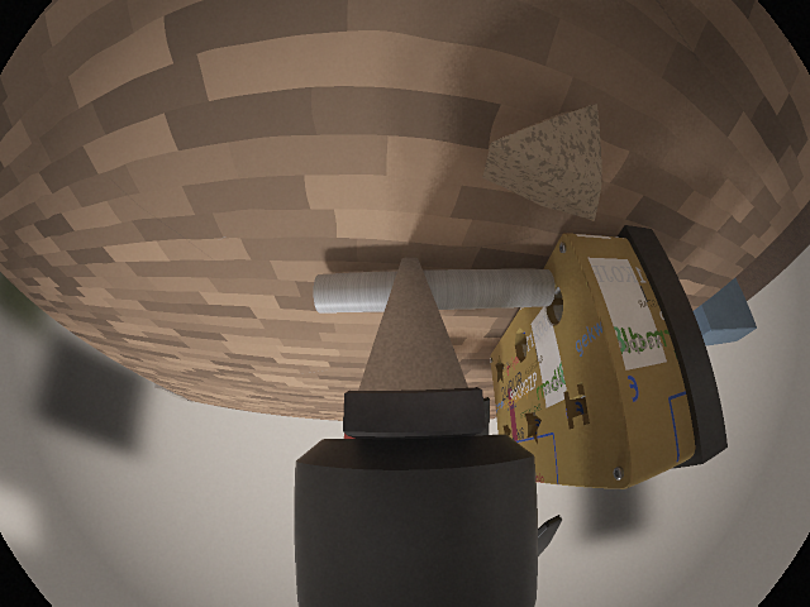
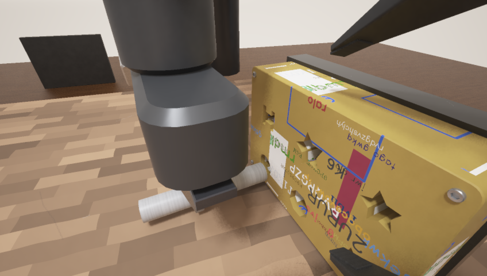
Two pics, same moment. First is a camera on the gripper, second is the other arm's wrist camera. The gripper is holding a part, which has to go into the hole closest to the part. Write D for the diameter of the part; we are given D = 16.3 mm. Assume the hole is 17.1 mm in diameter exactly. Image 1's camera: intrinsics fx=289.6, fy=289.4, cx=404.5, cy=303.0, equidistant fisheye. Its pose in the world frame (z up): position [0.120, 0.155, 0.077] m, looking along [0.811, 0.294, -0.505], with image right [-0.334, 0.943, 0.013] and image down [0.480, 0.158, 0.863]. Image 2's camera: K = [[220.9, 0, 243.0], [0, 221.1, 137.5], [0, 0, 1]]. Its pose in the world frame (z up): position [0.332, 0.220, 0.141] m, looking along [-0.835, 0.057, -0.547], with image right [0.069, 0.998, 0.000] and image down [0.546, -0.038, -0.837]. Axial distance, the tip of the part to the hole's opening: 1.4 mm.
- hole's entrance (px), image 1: (552, 304)
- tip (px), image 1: (546, 287)
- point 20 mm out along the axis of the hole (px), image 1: (510, 306)
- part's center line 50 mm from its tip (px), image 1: (433, 290)
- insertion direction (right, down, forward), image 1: [1.00, -0.03, -0.02]
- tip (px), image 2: (262, 171)
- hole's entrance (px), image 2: (265, 164)
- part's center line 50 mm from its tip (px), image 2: (206, 190)
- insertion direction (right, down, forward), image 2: [0.90, -0.23, 0.36]
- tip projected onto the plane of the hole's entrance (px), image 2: (263, 171)
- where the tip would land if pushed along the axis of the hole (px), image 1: (549, 287)
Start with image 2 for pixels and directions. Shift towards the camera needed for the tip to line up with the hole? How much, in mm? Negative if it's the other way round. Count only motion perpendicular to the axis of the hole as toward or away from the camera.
6.4
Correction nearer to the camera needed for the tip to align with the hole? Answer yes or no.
yes
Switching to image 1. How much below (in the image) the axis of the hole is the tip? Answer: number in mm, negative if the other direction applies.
-7.3
